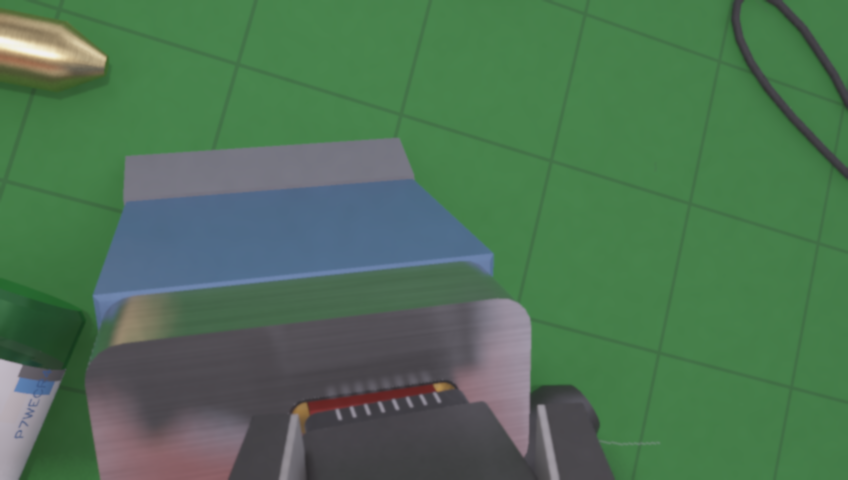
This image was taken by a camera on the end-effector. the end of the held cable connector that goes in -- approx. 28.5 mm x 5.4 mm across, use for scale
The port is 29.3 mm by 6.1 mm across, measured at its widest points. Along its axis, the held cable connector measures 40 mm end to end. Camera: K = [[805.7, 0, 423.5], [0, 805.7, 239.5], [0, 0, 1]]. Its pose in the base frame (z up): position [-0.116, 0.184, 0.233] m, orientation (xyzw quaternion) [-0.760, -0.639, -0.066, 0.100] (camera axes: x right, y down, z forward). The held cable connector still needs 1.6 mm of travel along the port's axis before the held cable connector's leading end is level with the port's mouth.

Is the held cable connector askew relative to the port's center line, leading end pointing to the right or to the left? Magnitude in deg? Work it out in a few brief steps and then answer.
Leading end at [386, 413]
20 mm back along its center line: [414, 478]
If it were straight, that would be at [414, 478]
The difference has a component of 0.0 px to the left
At about 6.69 px/mm, that's 0.0 / 6.69 = 0.0 mm
Its tail end leans asin(0.0 / 20) = 0° that way
Answer: 0°

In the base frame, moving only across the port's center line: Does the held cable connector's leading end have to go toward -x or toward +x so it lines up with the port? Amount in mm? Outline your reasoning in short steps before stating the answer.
Move to the right ≈ -1.3 mm, along [-0.22, 0.97, 0.11]
Move further from the camera ≈ -0.9 mm, along [0.91, 0.25, -0.34]
x: -1.3 × -0.22 + -0.9 × 0.91 = -0.5 mm
Answer: 0.5 mm -x

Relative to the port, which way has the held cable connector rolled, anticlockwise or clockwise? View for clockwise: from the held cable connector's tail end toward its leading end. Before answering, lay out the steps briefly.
Across its leading end, its midline runs from [305, 427] to [464, 399]
Matched to the port, that would run from [304, 425] to [464, 401]
So it's rolled about 2° anticlockwise
Answer: anticlockwise

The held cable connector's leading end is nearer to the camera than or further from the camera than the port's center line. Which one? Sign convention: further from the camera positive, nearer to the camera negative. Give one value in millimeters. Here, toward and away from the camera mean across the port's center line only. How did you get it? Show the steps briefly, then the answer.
Leading end at [386, 413], port at [376, 408]
Gap along the axis ≈ 1.6 mm
Pushed straight in, it lands at [384, 409]
Its miss has a component of 4.5 px further from the camera
Scale that way ≈ 4.95 px/mm
Offset = 4.5 / 4.95 = 0.9 mm
Answer: 0.9

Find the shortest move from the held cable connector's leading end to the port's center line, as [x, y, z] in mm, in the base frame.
[-0.5, -1.5, 0.2]

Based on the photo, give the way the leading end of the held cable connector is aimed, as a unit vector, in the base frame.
[-0.36, 0.02, -0.93]

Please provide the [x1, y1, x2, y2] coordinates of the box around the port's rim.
[291, 381, 455, 435]

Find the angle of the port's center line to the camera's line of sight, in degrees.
31

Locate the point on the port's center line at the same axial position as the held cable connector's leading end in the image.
[377, 412]
